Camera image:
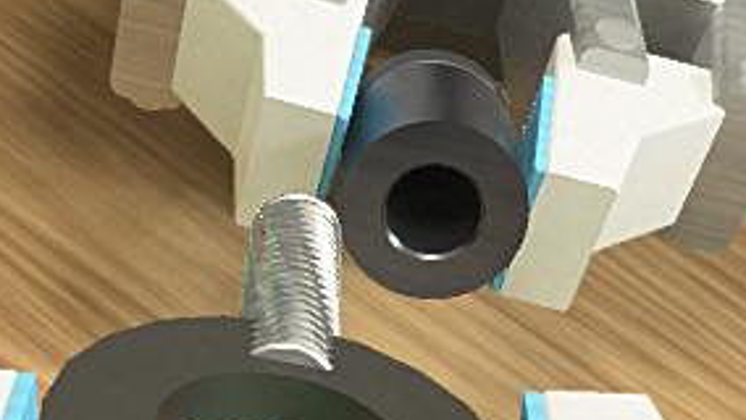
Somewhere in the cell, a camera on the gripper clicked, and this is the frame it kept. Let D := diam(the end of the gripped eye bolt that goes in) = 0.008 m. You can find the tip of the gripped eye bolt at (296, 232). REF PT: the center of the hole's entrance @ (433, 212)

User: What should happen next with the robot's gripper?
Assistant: Swing the gripped eye bolt's tail end 5° toward the camera, pivoting on its leading end. Shift the gripped eye bolt 12.0 mm right and 1.0 mm away from the camera. Then guide it straight in.

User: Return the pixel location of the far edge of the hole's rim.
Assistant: (431, 256)

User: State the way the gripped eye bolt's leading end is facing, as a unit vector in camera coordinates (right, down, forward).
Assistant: [0.03, -0.48, 0.88]

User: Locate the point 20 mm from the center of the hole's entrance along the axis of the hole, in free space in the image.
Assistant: (440, 303)

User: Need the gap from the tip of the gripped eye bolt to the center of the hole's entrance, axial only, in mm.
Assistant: 8.3 mm

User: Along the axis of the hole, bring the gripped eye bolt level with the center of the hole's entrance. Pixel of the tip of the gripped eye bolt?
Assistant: (300, 198)
